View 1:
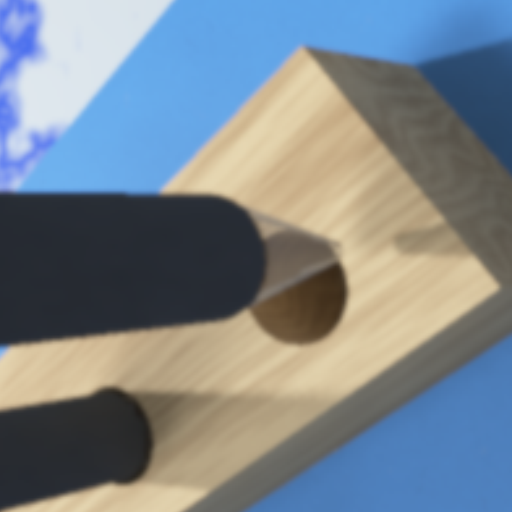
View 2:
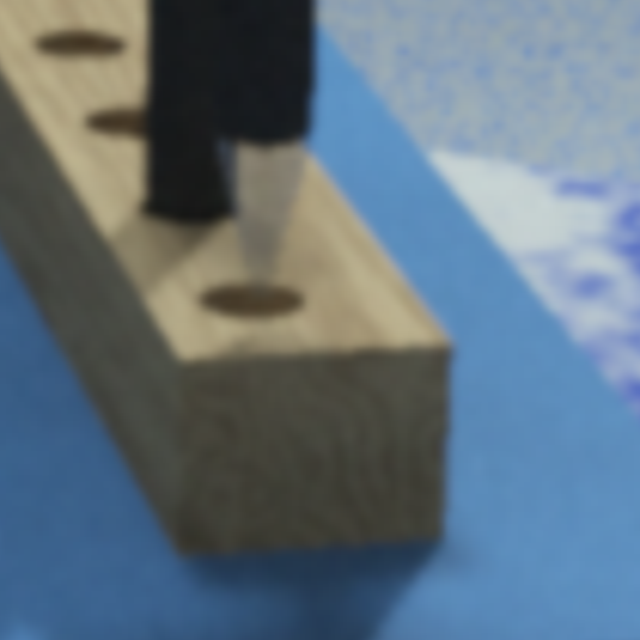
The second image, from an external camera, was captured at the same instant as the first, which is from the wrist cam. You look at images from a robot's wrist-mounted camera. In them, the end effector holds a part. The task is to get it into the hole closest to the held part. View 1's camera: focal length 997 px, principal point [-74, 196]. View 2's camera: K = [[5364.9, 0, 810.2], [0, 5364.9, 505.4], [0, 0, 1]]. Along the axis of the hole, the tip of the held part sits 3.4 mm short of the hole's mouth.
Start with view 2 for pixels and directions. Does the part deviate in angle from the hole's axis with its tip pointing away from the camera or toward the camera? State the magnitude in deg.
0°

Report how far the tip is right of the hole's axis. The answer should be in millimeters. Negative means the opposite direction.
1

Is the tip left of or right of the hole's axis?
Right

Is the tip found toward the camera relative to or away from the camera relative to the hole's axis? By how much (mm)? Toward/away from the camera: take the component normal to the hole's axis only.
Toward, 8 mm

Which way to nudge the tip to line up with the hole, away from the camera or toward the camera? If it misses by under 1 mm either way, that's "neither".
Away

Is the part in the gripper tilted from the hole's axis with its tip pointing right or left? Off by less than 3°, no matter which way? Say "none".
none
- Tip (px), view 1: [334, 250]
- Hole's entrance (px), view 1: [293, 287]
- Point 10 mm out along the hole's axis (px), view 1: [237, 292]
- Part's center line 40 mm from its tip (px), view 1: [46, 266]
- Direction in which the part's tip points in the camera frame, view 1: [0.79, 0.01, 0.62]
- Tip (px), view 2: [260, 296]
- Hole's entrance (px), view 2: [251, 300]
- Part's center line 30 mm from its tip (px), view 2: [266, 41]
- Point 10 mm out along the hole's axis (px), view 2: [253, 217]
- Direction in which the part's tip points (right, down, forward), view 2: [-0.06, 0.92, 0.38]
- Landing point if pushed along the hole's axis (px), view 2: [259, 324]
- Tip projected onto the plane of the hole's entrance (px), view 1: [352, 250]
